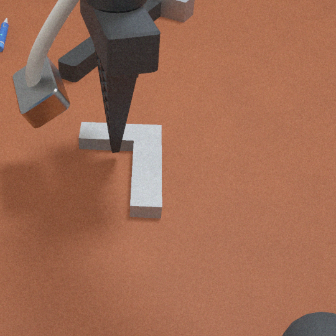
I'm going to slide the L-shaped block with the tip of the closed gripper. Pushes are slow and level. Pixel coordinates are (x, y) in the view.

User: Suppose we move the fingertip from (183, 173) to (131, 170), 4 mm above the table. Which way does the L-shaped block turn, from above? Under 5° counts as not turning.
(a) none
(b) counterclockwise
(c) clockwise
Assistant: c
